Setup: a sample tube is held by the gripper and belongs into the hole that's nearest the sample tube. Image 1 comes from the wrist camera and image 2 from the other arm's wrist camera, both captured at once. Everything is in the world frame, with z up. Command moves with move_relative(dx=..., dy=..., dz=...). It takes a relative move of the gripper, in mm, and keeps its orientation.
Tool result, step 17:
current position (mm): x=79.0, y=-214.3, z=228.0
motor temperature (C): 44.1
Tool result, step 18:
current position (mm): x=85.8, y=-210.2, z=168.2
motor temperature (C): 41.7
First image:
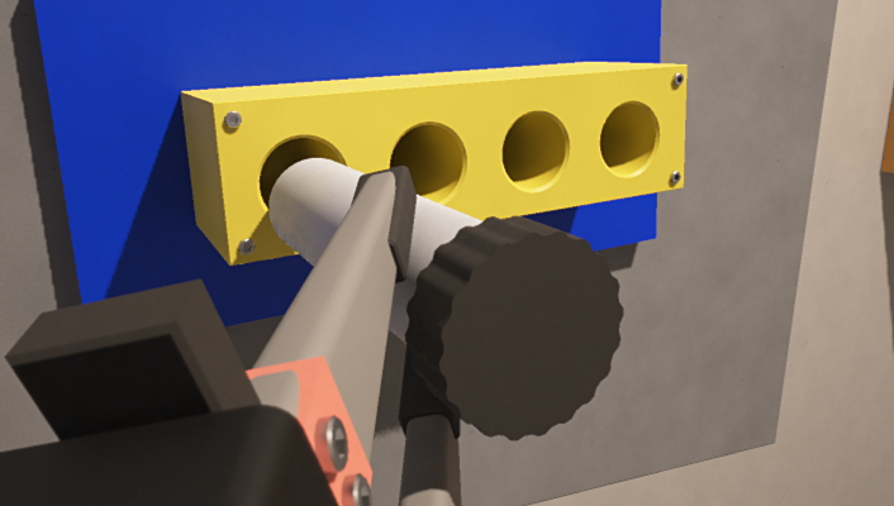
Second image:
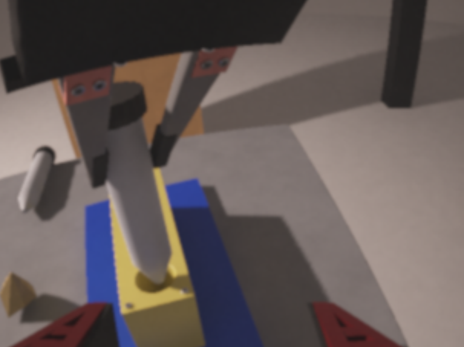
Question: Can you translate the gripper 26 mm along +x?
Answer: move_relative(dx=26.0, dy=0.0, dz=0.0)

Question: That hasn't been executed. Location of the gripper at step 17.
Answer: x=79.0, y=-214.3, z=228.0
